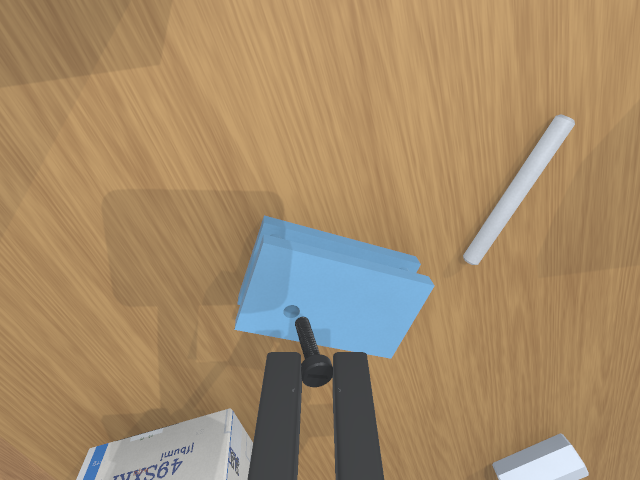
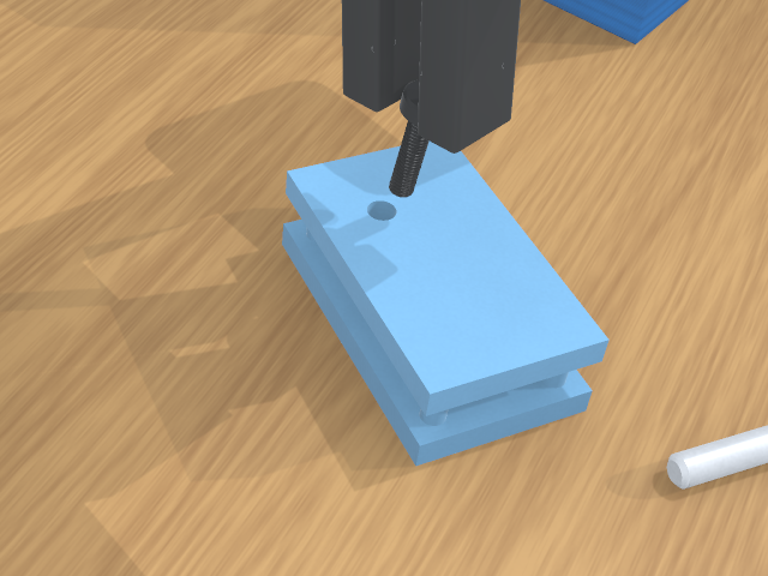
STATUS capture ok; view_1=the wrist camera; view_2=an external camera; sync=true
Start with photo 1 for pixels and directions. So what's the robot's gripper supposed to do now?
Swing the grasped fastener's rear end 7° to the left, pivoting on its tip. Move the grasped fastener 3.1 mm to the left and 0.9 mm further from the camera. Then guide it straight in.

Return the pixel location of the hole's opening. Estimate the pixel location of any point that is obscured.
(291, 311)

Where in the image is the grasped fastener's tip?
(301, 322)

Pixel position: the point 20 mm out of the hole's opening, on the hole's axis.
(294, 353)

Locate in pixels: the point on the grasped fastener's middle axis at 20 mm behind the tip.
(315, 366)

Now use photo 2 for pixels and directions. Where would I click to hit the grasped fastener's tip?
(400, 189)

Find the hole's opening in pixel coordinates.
(381, 210)

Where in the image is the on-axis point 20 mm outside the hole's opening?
(392, 129)

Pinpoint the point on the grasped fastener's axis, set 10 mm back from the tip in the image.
(412, 151)

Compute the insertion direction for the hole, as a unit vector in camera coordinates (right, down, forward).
[-0.11, 0.71, 0.70]

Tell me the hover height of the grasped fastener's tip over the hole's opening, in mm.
7.0 mm

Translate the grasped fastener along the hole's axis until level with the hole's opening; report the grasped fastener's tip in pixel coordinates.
(396, 216)

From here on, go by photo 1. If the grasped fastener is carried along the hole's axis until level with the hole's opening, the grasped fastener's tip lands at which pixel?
(300, 308)

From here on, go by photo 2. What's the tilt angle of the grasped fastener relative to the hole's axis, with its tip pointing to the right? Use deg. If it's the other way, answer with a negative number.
-6

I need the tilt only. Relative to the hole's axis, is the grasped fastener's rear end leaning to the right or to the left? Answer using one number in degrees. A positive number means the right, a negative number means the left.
6

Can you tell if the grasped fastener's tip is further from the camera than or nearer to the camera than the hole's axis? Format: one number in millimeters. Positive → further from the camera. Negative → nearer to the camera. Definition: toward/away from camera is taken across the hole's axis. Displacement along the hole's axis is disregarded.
-1.1

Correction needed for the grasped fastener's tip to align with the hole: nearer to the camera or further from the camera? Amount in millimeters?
Further, 1.1 mm
